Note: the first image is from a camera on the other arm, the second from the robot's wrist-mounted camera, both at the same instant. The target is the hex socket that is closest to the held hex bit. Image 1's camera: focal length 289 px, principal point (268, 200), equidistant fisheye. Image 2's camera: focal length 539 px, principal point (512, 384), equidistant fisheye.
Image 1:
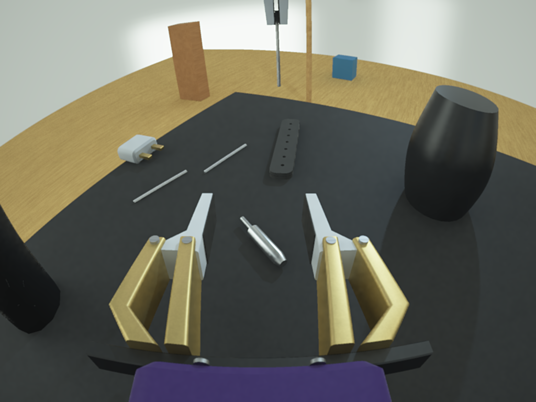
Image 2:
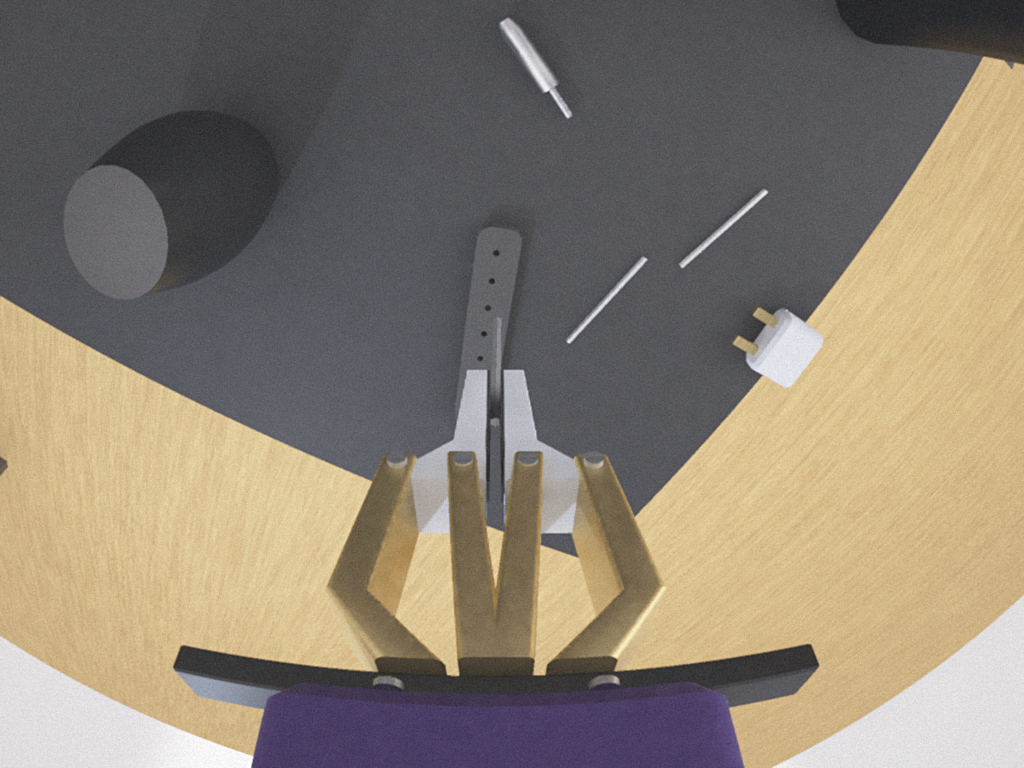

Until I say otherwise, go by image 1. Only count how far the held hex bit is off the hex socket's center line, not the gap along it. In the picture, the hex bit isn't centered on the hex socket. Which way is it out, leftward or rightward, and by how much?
Leftward, 0.8 mm
